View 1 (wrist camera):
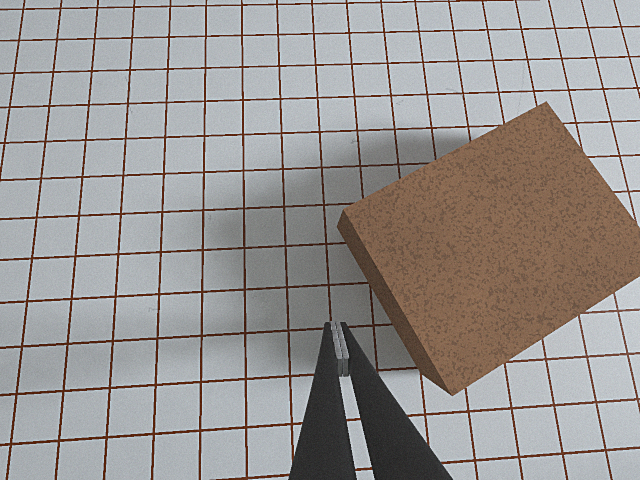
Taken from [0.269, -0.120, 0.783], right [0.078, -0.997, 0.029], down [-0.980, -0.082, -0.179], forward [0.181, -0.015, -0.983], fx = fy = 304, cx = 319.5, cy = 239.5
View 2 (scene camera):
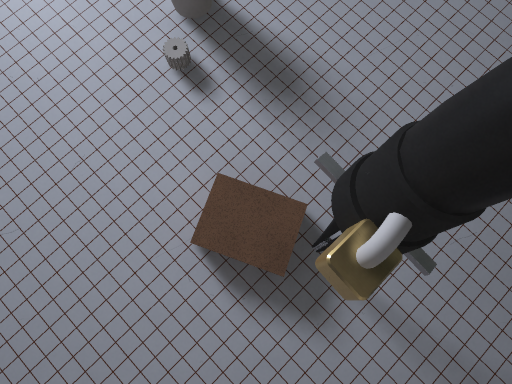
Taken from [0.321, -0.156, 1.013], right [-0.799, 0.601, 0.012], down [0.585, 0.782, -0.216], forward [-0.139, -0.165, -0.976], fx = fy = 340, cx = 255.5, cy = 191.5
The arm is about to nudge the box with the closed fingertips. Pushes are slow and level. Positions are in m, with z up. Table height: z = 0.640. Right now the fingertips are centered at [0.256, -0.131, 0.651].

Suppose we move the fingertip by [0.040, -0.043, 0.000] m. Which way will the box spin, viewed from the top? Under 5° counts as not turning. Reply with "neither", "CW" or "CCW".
CW

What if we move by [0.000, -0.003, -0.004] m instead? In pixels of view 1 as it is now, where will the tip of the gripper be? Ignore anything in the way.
[342, 327]

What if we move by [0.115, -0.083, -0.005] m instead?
[512, 106]

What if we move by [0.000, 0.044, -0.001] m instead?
[229, 319]
